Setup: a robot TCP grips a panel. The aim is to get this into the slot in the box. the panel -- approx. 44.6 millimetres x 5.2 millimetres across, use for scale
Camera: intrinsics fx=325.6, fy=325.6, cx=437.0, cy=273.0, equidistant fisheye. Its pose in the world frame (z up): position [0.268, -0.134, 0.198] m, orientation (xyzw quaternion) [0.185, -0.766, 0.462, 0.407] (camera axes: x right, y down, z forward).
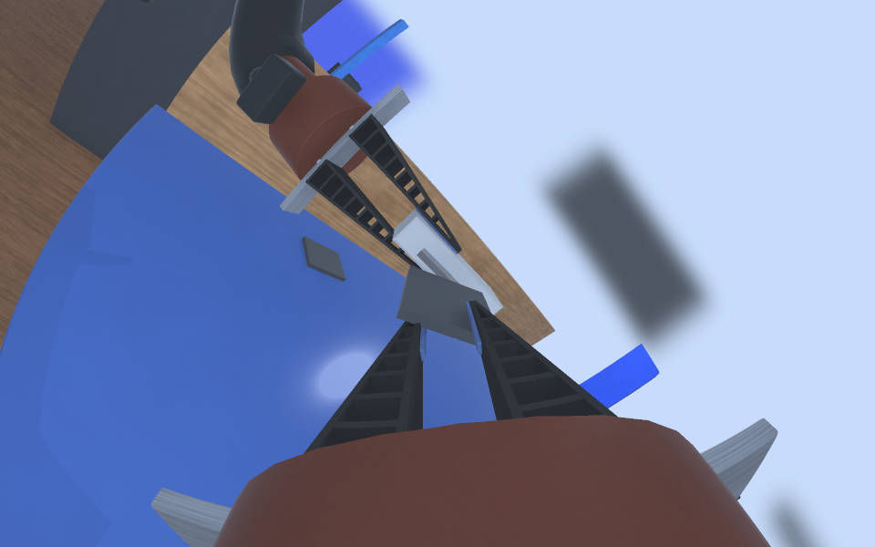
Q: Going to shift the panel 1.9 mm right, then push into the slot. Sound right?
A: Not yet. Tilt the panel's back end 3.0° right and 3.3° away from the camera, pivoting on its leading end. Twist it 25.1° clockwise, as seen from its back end. Then make that move, and slide it straight in.
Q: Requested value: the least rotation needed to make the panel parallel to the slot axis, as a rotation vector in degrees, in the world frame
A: [2, -1, 4]
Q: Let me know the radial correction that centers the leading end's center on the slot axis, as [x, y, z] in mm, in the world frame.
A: [-0.7, -0.1, 1.8]
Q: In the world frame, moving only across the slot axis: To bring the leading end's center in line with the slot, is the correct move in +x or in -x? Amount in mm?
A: 0.7 mm -x
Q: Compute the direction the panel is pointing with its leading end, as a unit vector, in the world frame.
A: [-0.24, -0.97, -0.09]
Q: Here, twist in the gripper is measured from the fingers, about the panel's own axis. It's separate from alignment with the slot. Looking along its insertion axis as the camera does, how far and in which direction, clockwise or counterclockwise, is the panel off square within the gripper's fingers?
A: It's 28.6° clockwise off square in the fingers.
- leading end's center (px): (445, 283)
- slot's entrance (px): (447, 277)
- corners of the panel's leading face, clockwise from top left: (410, 265), (482, 292), (478, 300), (407, 273)
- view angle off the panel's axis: 18.1°
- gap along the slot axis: 7.1 mm
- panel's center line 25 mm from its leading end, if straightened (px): (450, 300)
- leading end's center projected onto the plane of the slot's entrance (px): (443, 279)
